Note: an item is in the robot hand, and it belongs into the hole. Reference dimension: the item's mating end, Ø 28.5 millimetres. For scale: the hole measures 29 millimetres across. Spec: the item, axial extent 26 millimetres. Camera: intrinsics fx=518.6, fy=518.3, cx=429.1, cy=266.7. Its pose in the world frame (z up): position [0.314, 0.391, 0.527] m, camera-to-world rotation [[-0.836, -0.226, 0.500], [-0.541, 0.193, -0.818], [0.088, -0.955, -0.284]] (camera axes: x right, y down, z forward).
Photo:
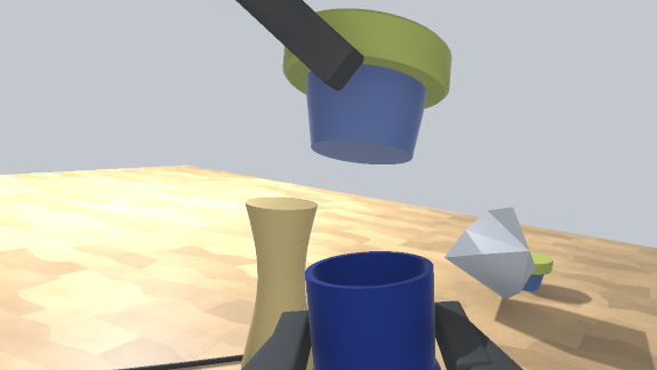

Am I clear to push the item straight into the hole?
No. Swing the item's rear end 8° left and 17° towards the camera, pivoting on its leading end. Shift the item 3 mm towards the camera. Then push it straight in.

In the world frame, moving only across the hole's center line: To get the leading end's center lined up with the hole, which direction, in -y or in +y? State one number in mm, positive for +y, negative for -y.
2

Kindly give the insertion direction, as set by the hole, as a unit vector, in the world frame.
[-0.09, -0.06, -0.99]

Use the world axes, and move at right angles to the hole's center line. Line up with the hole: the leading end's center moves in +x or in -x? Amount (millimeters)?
2 mm -x

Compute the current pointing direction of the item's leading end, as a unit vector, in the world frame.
[-0.17, 0.24, -0.96]

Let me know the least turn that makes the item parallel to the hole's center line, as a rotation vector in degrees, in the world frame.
[-18, -5, 2]

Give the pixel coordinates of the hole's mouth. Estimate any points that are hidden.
(370, 267)

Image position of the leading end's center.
(362, 153)

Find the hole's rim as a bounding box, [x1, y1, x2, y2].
[311, 252, 427, 286]

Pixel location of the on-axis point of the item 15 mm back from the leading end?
(367, 92)

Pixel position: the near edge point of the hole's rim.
(371, 285)

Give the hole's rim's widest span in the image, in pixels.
116

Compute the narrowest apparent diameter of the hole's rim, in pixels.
33

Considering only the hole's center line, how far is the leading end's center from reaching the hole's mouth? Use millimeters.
28 mm

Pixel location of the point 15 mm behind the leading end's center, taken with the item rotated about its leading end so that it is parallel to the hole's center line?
(358, 88)

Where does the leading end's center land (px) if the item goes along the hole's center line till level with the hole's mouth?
(368, 264)
